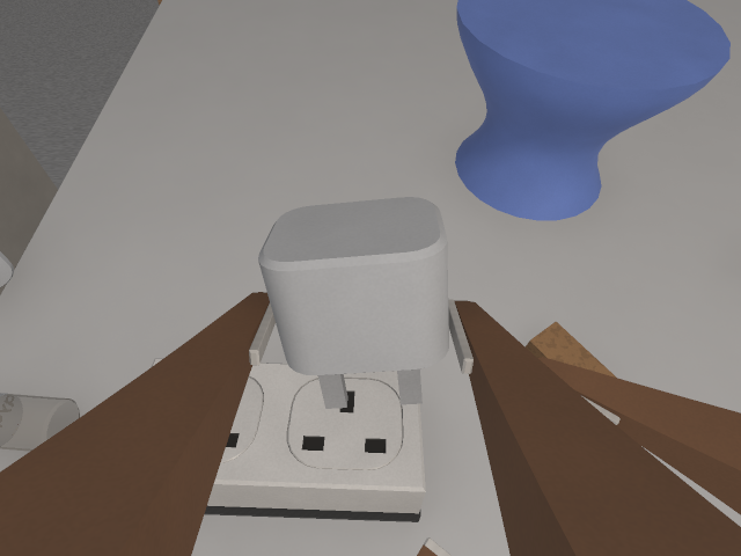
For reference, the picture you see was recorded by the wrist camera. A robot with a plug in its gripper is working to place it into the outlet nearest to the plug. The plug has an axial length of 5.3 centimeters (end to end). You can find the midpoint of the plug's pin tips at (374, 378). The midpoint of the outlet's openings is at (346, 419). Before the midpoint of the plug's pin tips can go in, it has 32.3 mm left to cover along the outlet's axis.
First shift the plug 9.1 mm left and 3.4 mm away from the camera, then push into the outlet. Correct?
Not yet. Swing the plug's rear end 9° right and 12° toward the camera, pivoting on its tip. Then make that move, and push it straight in.
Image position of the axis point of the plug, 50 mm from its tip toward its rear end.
(354, 236)
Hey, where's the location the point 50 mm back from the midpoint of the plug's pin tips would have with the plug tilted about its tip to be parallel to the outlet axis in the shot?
(384, 259)
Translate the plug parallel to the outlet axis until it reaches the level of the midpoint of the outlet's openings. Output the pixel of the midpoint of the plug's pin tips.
(370, 429)
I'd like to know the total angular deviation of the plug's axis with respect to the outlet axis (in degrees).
15°
